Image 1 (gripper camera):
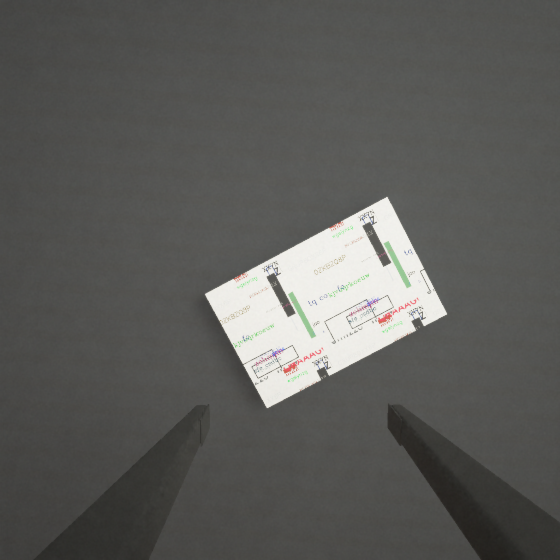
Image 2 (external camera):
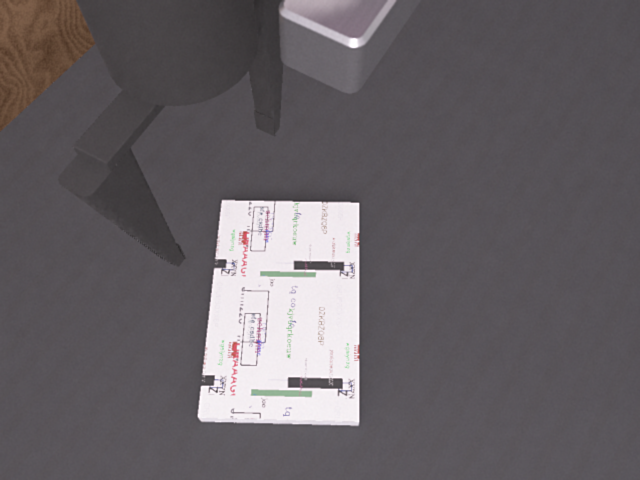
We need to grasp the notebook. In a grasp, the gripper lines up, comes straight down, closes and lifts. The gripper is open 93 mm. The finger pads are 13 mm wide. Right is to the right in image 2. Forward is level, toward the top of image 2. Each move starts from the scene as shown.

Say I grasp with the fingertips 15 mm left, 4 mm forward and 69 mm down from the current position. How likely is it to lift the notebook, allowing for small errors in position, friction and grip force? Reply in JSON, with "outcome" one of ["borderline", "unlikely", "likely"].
{"outcome": "unlikely"}

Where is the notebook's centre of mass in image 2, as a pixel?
(285, 305)

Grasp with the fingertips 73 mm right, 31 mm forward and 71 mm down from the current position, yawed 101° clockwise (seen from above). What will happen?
It slips out as the fingers close.
